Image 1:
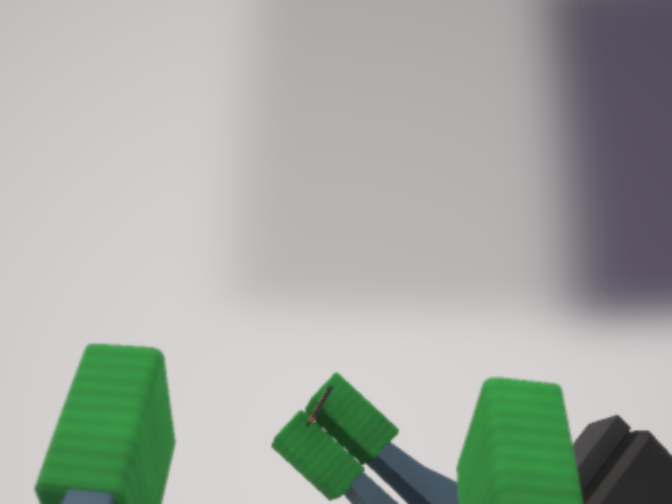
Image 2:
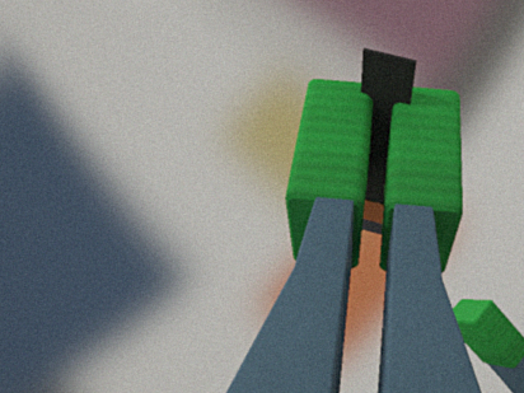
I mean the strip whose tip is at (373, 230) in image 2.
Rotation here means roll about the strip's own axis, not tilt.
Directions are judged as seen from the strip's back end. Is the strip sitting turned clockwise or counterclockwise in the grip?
Clockwise
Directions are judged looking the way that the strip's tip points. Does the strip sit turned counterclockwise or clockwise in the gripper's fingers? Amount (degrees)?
Clockwise, 13°
